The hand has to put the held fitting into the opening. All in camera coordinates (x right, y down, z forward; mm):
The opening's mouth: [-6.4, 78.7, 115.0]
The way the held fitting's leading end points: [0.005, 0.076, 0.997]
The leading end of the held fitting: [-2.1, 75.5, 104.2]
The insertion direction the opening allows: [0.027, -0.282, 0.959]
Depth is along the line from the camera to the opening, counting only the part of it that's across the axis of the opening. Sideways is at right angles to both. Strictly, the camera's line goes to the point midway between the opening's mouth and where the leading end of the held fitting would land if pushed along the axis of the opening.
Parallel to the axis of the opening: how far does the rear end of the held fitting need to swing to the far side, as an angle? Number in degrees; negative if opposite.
+21
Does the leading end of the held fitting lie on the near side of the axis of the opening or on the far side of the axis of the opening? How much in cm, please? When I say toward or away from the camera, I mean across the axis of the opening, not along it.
near side, 0.64 cm
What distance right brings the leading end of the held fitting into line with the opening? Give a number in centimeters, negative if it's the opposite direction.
-0.42
